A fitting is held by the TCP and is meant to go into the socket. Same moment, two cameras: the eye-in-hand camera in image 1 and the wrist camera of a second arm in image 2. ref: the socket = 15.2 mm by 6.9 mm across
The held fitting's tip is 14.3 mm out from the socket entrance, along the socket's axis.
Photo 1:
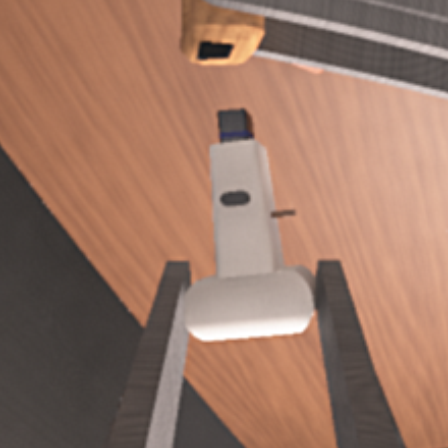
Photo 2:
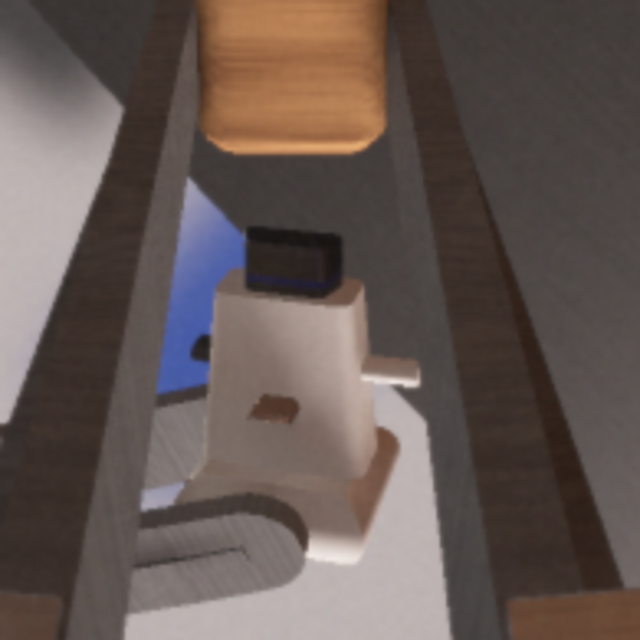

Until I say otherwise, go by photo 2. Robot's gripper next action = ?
Swing the fitting's rear end 6° further from the camera, pivoting on its leading end. Roll it 16° clockwise, as seen from its rear end. Shift the fitting 5 mm further from the camera. Then slide it straight in.
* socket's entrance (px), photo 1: (214, 51)
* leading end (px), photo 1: (235, 113)
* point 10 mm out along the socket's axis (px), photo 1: (214, 94)
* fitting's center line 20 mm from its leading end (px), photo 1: (245, 203)
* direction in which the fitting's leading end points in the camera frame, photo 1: [-0.11, -0.99, -0.01]
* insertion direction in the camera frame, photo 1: [-0.01, -1.00, 0.01]
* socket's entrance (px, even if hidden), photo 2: (287, 130)
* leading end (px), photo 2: (289, 237)
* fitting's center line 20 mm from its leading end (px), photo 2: (290, 362)
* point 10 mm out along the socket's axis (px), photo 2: (287, 195)
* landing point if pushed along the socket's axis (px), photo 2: (288, 143)
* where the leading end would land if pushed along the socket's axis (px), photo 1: (235, 52)

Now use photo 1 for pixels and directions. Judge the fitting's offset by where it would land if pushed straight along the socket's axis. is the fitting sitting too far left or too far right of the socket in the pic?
too far right

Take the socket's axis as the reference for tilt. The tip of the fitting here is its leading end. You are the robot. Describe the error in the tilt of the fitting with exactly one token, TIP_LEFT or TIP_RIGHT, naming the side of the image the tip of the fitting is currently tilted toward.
TIP_LEFT

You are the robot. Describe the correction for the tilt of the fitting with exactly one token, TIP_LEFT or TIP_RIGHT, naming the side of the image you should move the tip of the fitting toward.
TIP_RIGHT
